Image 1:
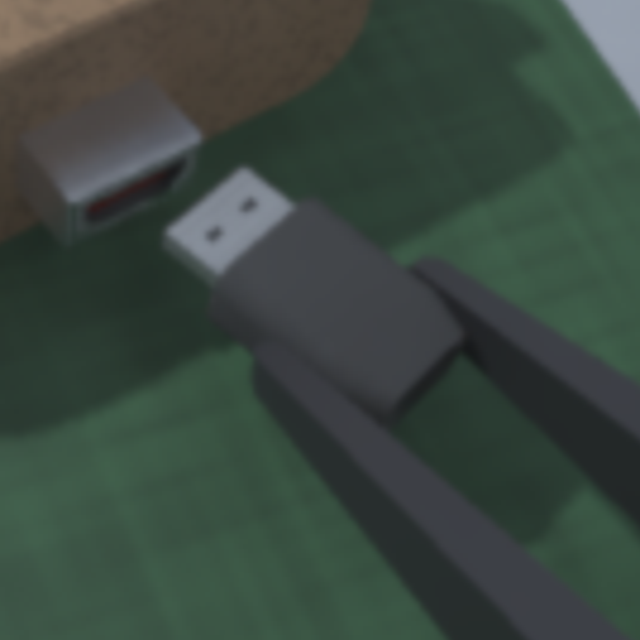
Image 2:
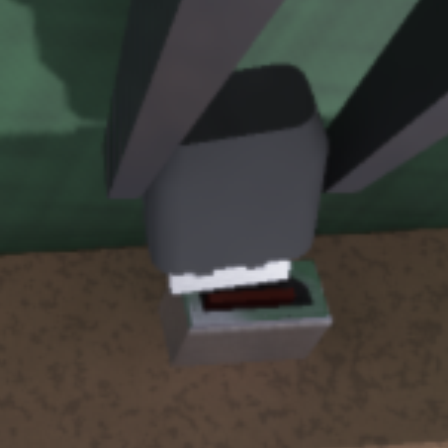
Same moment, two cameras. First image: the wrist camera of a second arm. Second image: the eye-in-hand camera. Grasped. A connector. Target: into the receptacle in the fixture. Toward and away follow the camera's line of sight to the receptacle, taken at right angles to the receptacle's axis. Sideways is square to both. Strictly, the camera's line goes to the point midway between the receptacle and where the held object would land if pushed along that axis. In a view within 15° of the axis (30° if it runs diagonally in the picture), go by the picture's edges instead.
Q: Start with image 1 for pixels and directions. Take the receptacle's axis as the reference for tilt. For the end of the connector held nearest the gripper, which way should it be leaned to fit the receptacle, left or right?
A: left
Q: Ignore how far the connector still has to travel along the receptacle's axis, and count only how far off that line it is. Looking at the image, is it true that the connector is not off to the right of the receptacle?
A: No
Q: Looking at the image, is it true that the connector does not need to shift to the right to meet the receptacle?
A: Yes
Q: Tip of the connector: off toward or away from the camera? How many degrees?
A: Toward, 7°
